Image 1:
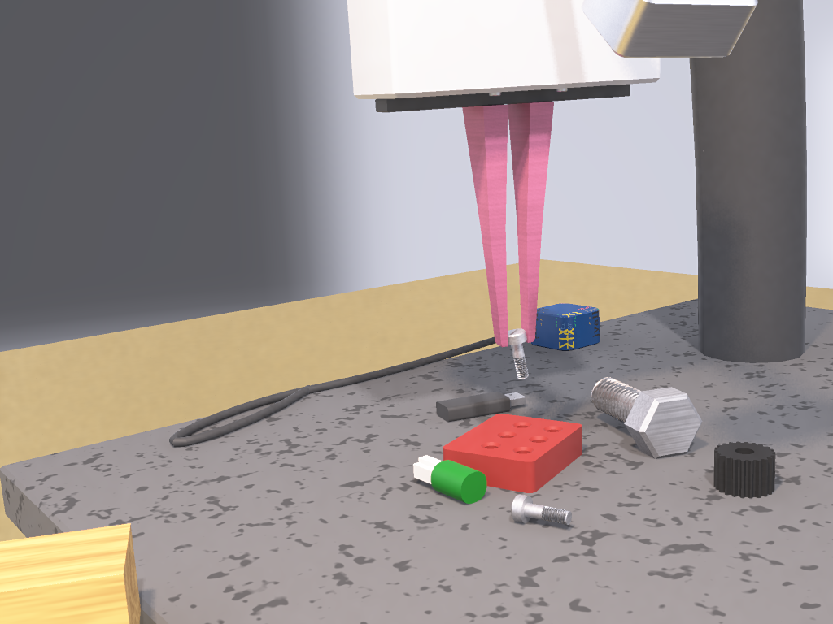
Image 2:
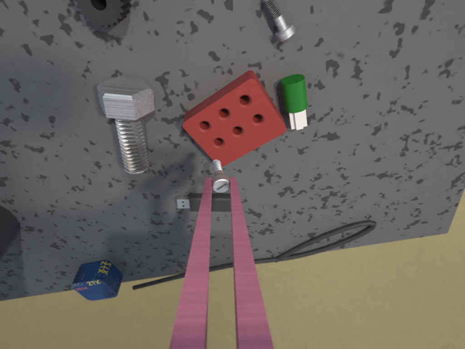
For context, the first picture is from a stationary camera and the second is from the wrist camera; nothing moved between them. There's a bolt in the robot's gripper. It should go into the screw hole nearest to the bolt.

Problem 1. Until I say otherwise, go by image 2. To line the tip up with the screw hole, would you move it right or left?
right

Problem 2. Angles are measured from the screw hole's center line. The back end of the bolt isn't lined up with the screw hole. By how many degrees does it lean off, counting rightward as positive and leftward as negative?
+10°
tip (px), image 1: x=523, y=377
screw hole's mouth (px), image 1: x=522, y=424
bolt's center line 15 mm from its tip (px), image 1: x=517, y=349
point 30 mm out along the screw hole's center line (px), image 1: x=520, y=368
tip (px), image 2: x=216, y=162
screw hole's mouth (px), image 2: x=218, y=142
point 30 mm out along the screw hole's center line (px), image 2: x=217, y=167
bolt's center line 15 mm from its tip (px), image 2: x=219, y=177
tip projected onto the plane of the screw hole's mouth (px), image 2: x=217, y=142
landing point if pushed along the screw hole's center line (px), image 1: x=524, y=424

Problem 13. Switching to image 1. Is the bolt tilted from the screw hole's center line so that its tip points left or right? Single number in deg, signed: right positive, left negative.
9
